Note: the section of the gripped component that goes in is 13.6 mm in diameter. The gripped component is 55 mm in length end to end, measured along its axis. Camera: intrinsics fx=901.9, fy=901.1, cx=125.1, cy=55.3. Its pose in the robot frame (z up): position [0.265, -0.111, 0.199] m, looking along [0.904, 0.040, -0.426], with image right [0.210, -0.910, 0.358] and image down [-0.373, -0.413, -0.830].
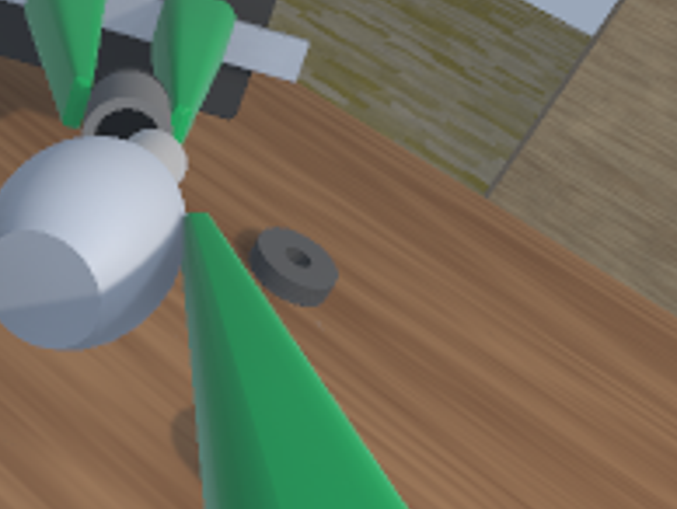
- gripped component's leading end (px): (156, 158)
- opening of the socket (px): (127, 140)
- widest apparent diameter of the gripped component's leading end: 63 px
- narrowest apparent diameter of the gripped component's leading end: 54 px
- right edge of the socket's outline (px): (160, 140)
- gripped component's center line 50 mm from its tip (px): (53, 275)
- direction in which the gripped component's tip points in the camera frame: [0.35, -0.26, 0.90]
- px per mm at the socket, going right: 4.6
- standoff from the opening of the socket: 10.7 mm
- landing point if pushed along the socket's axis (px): (155, 139)
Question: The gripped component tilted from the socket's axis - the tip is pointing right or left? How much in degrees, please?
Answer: right, 20°
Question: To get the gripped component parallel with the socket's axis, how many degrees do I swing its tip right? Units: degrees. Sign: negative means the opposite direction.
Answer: -20
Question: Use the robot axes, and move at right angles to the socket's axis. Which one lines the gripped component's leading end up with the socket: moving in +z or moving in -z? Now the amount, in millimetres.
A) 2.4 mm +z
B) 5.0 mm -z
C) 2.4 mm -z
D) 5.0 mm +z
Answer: C
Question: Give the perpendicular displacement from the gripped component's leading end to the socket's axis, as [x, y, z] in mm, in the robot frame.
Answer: [-1.2, 5.5, -2.4]
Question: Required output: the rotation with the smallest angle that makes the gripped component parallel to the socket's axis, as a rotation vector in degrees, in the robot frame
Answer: [2, 8, 18]
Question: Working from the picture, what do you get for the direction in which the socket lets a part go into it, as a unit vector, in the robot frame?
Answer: [0.97, 0.14, -0.18]
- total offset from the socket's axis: 6.1 mm
